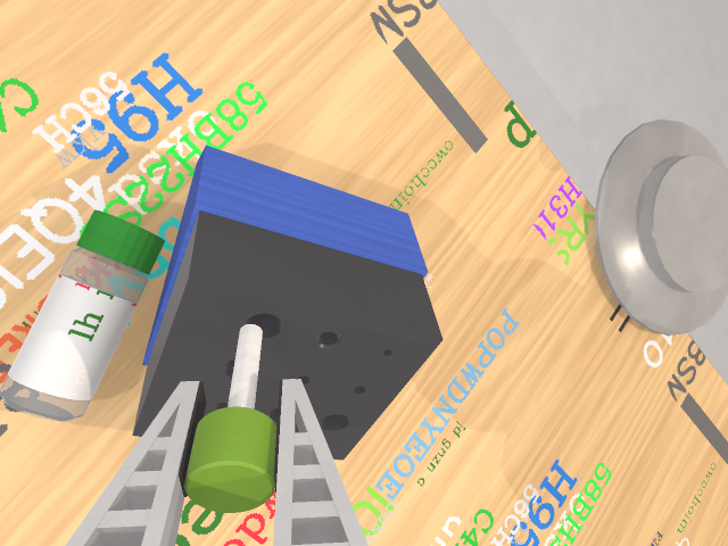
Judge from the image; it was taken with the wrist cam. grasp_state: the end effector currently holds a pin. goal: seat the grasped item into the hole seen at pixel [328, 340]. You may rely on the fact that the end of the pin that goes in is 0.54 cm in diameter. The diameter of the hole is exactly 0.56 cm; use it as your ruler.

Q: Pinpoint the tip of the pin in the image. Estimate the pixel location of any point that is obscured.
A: (251, 332)
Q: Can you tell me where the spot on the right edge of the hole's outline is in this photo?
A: (339, 339)
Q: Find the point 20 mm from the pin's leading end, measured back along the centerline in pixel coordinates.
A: (242, 397)
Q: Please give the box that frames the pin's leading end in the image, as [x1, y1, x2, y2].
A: [239, 324, 262, 340]
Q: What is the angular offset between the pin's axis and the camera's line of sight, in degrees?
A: 42
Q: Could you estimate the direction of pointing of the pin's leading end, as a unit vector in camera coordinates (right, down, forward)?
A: [-0.09, -0.58, 0.81]
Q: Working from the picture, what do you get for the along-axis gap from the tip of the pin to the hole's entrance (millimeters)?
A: 7
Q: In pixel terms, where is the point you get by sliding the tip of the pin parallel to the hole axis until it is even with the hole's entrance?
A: (251, 312)
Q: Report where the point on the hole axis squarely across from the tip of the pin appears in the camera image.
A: (330, 359)
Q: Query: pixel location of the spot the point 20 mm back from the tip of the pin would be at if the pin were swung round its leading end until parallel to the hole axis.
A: (248, 403)
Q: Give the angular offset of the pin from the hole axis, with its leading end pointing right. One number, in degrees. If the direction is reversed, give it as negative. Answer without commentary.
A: +3
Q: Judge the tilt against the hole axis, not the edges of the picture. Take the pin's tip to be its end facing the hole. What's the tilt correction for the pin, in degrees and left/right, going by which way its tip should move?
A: 3° left
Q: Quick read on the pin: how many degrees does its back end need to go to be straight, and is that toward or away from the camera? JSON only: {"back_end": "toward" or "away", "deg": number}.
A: {"back_end": "away", "deg": 6}
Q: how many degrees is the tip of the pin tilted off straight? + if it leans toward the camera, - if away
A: -6°
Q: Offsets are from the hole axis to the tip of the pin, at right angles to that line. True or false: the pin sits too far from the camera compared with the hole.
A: False
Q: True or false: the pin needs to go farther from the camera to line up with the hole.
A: True
